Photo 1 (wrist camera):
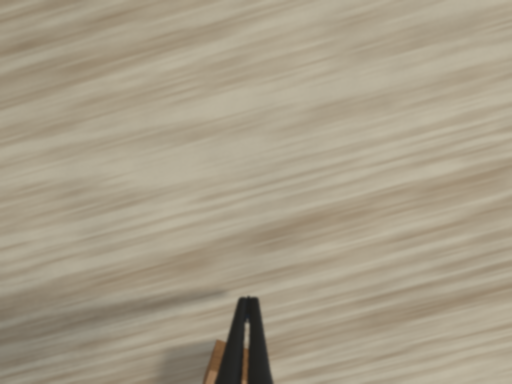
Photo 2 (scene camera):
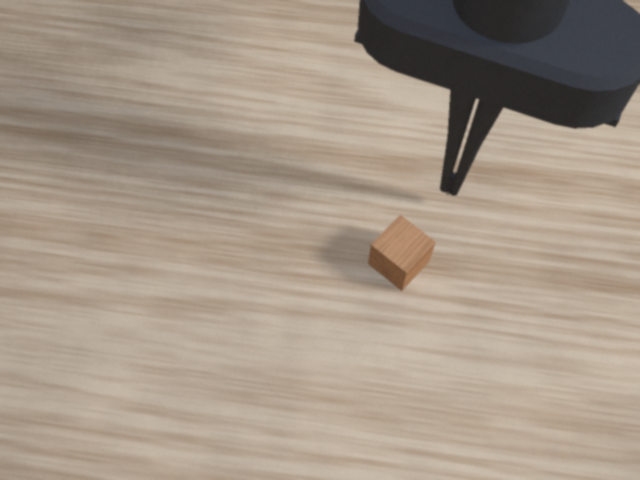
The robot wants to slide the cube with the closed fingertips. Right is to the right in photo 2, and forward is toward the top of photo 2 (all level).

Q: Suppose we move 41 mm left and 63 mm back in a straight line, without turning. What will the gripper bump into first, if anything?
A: The cube
